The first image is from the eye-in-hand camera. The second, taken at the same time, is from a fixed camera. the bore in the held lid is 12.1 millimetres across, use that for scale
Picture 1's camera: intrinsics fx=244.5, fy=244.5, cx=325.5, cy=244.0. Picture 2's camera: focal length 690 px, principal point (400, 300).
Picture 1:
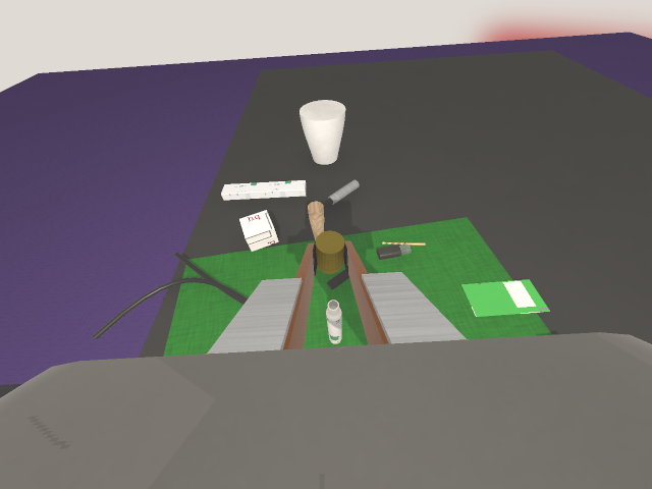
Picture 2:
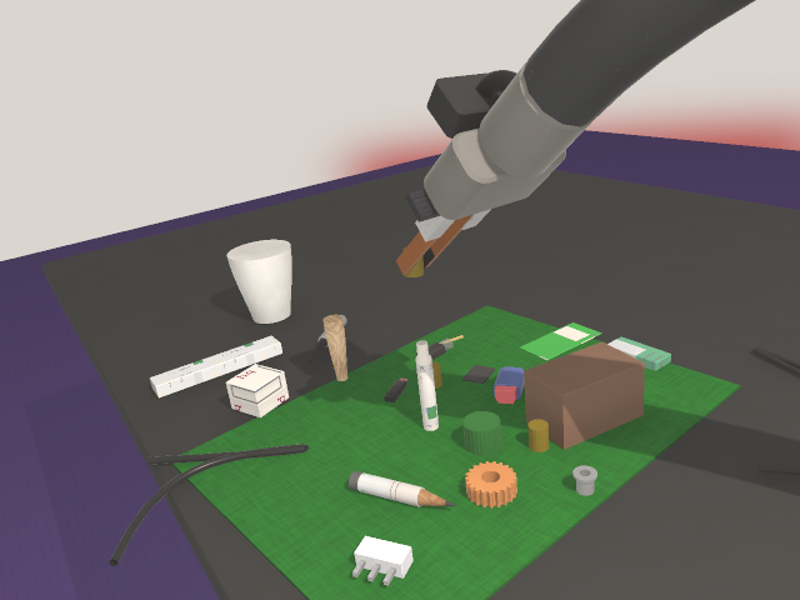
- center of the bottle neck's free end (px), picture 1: (333, 305)
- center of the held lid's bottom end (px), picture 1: (329, 262)
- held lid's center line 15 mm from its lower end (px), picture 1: (330, 249)
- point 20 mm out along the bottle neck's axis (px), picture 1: (332, 294)
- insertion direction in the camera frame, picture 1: [0.05, 0.62, 0.78]
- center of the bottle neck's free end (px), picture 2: (421, 342)
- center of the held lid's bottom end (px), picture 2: (413, 274)
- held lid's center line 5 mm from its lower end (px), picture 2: (413, 268)
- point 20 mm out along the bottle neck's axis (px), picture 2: (419, 322)
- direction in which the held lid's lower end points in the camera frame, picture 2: [0.06, 0.92, 0.38]
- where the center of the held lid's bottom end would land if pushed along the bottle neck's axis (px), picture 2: (421, 343)
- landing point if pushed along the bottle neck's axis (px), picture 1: (332, 305)
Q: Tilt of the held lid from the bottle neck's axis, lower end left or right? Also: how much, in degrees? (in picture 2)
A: 3° left
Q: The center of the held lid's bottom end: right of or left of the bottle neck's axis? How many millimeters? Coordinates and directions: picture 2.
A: 0.3 mm left
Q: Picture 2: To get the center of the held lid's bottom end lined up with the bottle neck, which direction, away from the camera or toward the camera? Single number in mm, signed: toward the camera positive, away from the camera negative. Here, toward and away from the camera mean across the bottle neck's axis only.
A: -0.4
